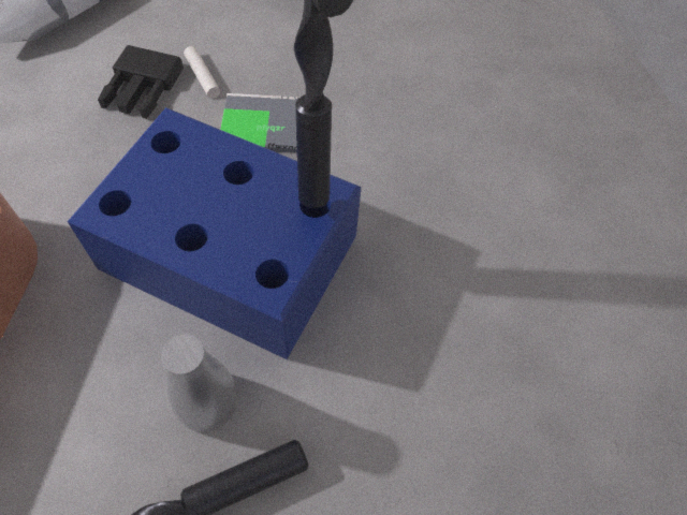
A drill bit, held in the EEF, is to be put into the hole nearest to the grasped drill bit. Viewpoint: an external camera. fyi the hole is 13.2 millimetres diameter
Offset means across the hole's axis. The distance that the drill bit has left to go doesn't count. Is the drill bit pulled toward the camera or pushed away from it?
pulled
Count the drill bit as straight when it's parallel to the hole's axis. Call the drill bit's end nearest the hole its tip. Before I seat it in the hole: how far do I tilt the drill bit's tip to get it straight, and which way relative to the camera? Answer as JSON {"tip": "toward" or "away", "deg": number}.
{"tip": "away", "deg": 8.5}
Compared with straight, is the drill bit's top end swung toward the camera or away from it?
The top end is swung away from the camera.
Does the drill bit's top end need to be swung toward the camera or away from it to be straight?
The top end needs to be swung toward the camera.
